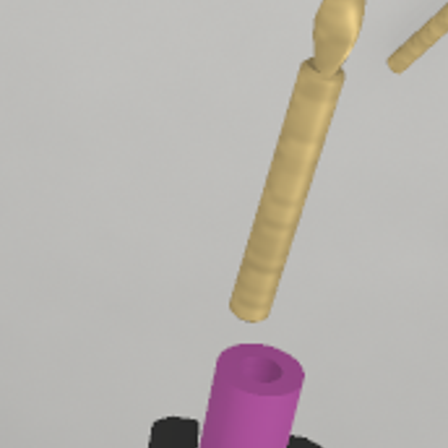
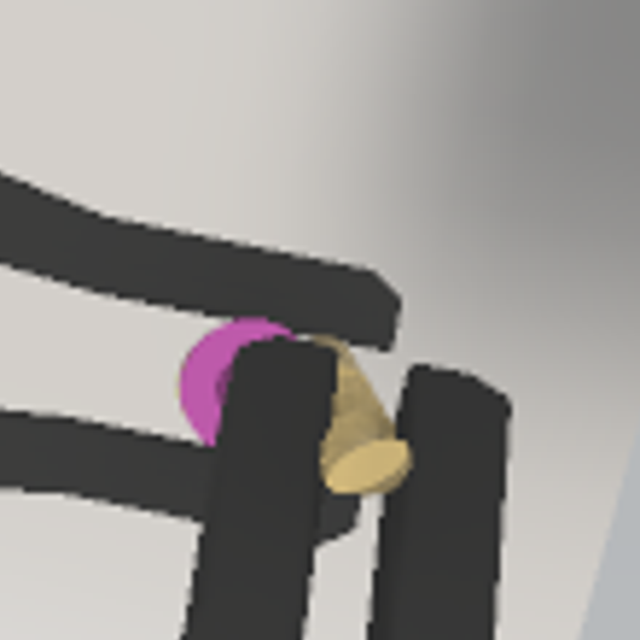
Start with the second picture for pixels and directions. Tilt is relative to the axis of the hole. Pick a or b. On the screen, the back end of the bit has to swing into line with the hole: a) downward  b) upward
b

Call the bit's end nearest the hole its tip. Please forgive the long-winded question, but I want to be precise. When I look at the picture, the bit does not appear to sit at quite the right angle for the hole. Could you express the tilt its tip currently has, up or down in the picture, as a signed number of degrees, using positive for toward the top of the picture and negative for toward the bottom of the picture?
+4.2°

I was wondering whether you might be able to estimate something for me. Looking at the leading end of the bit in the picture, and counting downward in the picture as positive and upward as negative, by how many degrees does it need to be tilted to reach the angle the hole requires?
+4.2°

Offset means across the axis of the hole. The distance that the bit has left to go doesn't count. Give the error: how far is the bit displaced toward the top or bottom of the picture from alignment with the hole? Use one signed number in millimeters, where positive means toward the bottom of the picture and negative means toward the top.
-1.1 mm

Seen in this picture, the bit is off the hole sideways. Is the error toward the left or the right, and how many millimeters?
Toward the right, 3.8 mm

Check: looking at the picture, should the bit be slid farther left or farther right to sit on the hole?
Farther left

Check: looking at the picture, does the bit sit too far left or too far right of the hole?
Too far right
